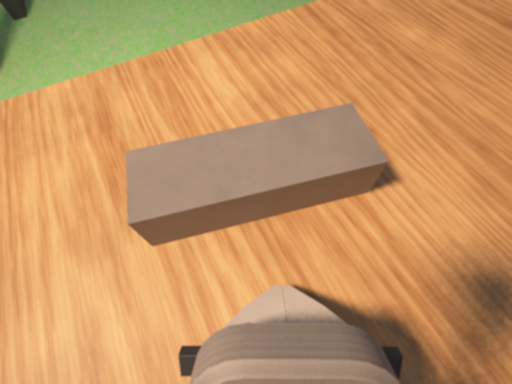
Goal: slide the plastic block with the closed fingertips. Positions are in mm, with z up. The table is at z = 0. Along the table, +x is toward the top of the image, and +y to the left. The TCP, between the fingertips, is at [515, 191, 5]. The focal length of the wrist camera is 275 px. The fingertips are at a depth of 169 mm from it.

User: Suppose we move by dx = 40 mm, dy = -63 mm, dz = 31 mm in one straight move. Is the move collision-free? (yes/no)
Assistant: yes

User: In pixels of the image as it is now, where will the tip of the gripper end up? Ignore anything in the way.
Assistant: [388, 209]
